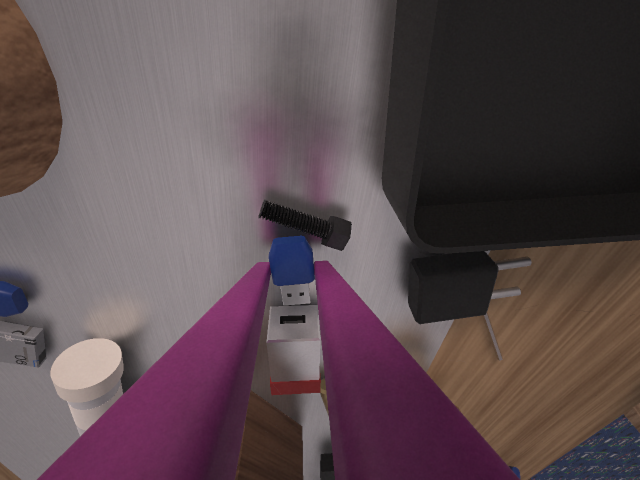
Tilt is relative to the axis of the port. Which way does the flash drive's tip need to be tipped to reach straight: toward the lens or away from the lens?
Away from the lens, by 7°.
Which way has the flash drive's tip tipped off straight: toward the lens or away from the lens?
Toward the lens, by 7°.
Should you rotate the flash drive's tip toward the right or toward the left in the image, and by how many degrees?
Toward the left, 4°
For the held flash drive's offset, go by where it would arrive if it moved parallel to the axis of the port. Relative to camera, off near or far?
Near
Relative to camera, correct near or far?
Far
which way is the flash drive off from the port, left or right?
right
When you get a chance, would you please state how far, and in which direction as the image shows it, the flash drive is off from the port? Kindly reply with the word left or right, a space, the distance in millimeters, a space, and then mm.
right 2.3 mm
